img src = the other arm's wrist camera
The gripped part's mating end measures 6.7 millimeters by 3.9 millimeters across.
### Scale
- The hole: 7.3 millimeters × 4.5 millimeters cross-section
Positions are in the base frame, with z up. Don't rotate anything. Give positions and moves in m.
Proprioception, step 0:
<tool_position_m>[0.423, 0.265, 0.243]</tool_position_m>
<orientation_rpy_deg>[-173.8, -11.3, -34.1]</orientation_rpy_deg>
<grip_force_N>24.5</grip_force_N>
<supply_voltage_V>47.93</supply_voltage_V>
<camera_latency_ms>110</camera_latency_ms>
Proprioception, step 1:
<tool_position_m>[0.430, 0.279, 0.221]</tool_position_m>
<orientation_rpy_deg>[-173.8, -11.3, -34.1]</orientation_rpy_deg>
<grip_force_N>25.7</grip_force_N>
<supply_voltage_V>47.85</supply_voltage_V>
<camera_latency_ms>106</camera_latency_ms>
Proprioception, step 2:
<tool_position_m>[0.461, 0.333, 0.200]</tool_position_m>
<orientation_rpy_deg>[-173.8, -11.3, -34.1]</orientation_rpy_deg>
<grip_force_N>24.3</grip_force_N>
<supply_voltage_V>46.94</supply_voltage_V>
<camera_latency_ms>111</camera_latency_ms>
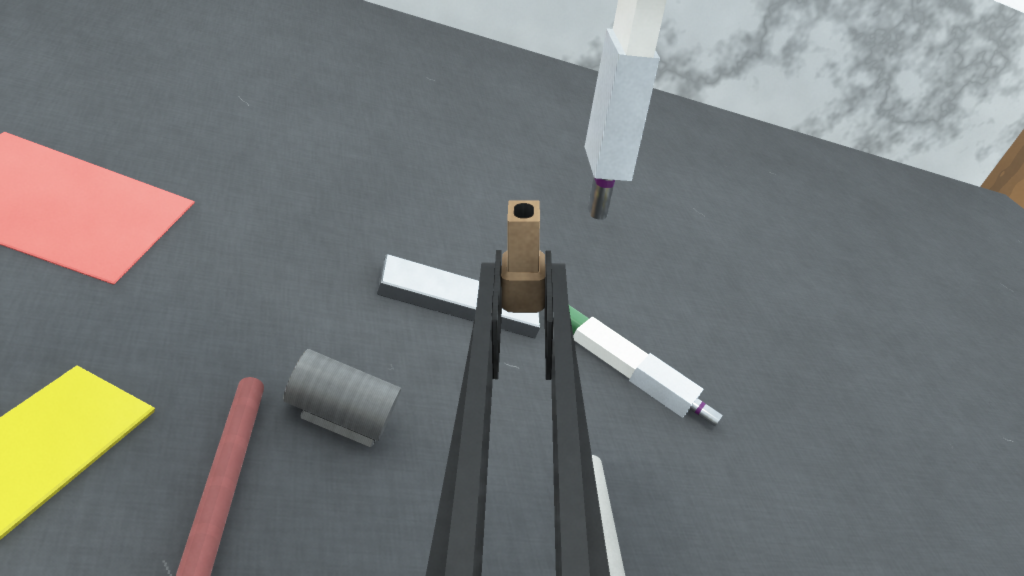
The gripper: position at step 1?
[0.430, 0.279, 0.221]
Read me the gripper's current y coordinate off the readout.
0.333 m
